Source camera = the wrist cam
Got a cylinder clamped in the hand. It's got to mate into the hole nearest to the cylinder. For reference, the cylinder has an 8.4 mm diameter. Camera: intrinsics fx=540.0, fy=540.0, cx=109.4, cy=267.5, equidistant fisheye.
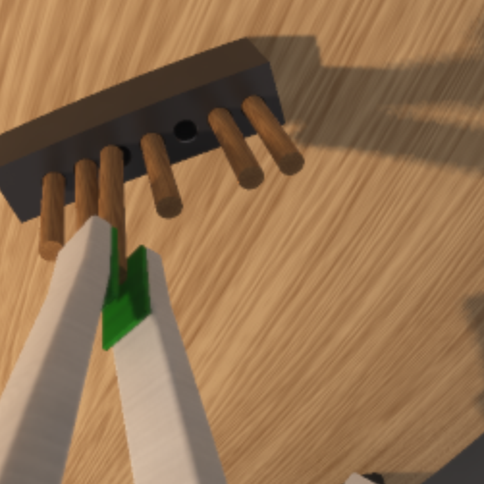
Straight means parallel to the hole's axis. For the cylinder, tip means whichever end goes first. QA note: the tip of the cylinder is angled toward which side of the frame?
Right
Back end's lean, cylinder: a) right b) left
b
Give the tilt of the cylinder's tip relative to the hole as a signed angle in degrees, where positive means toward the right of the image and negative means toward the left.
+4°
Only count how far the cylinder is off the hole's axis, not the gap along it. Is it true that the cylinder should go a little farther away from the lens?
Yes
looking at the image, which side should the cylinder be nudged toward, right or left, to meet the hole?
right
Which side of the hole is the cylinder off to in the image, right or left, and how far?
Left, 3 mm
